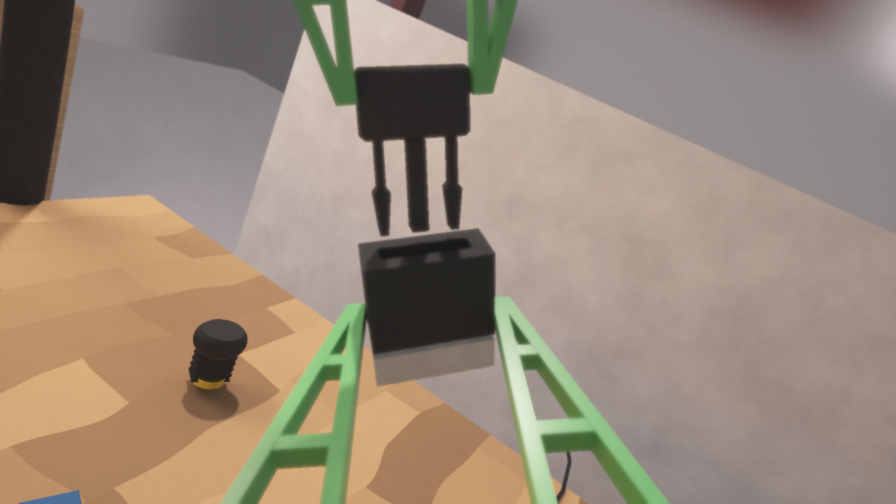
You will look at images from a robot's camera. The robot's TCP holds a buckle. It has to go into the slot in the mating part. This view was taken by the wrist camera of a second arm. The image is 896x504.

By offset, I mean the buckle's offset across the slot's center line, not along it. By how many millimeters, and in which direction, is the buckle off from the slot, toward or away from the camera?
3.6 mm away from the camera
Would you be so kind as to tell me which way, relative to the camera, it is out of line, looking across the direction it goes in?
Away from the camera
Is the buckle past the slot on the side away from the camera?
Yes
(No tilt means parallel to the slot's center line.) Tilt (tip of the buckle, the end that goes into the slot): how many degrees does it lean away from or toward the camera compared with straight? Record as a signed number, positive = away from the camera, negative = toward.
-7.1°
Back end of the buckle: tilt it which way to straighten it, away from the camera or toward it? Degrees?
Toward the camera, 7.1°
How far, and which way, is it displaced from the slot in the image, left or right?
1.2 mm left
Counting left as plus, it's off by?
1.2 mm
